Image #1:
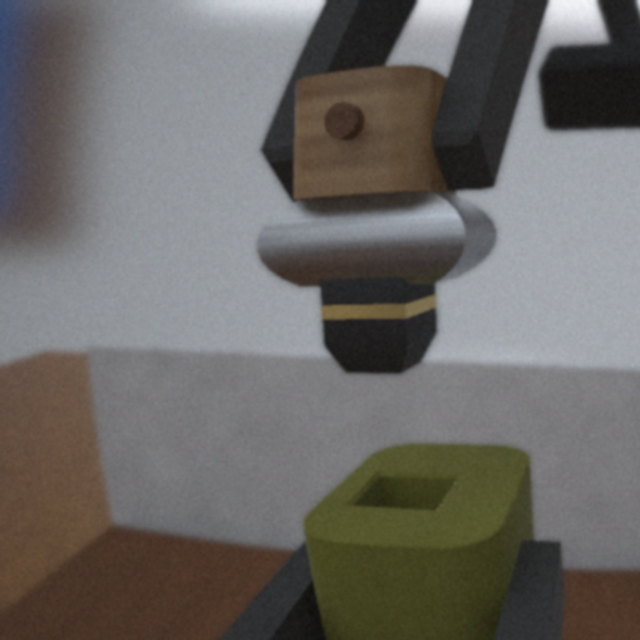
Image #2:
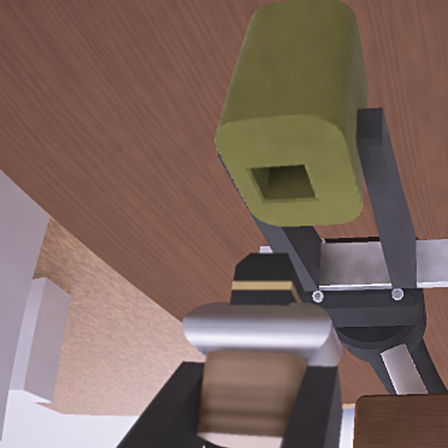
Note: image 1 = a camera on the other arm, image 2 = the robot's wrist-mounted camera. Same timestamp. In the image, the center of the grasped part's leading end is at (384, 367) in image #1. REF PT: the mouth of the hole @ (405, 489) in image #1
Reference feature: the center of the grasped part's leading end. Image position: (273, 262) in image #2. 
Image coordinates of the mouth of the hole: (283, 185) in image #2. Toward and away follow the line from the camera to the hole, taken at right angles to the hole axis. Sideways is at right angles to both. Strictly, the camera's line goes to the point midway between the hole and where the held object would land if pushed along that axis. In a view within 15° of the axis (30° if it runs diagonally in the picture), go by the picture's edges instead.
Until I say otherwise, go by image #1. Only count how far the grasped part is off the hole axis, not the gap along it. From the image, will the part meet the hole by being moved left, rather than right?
No

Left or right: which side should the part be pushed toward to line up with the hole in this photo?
right

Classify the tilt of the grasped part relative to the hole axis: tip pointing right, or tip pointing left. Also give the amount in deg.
0.0°

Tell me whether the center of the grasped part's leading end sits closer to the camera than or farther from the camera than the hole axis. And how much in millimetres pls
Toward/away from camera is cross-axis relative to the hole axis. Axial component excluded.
Closer, 1.9 mm

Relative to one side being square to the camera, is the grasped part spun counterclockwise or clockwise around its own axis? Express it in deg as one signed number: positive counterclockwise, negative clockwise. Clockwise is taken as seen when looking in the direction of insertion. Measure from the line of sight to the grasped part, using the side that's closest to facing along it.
-23.9

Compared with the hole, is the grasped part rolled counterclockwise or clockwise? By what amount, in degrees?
Clockwise, 2.5°

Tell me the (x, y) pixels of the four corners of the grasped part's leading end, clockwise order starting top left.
(345, 373), (370, 361), (421, 362), (400, 374)

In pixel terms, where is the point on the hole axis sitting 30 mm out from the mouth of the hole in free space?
(390, 301)

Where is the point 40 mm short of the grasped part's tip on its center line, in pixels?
(378, 97)

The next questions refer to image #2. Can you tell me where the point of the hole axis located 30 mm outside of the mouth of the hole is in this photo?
(268, 295)

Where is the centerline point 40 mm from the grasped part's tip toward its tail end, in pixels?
(256, 433)

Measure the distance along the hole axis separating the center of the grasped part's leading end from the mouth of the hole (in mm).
20.3 mm

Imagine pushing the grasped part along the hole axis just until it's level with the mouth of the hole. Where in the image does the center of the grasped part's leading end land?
(283, 190)

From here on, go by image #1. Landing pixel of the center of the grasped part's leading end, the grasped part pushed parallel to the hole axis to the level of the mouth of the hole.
(396, 494)
